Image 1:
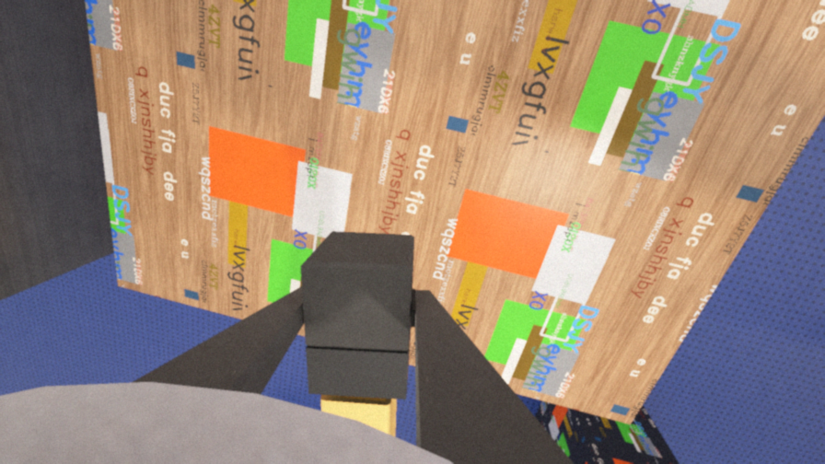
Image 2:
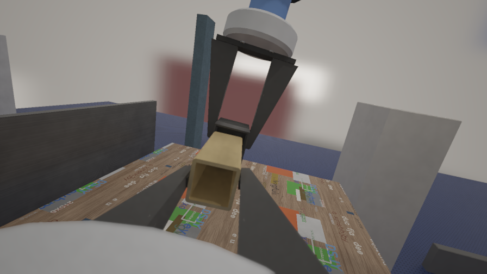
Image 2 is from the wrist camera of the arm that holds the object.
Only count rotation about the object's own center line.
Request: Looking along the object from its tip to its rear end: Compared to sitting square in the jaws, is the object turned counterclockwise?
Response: yes
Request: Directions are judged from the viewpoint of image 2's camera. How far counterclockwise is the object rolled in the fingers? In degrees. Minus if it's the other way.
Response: -11
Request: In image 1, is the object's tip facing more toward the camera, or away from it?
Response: toward
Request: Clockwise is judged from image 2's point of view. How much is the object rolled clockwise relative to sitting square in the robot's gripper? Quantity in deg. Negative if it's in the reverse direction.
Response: 11
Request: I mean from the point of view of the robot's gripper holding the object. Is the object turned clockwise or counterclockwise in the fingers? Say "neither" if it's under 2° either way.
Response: clockwise
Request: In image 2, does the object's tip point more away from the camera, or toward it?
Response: away
